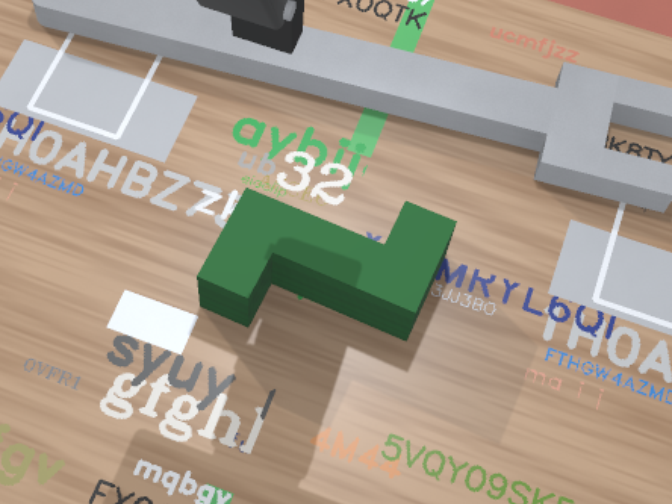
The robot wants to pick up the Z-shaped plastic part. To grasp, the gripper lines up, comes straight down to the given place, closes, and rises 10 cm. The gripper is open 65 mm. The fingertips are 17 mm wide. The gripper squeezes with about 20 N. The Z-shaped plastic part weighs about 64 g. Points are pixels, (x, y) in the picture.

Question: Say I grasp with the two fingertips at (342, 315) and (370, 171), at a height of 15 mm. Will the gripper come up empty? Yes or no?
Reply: No
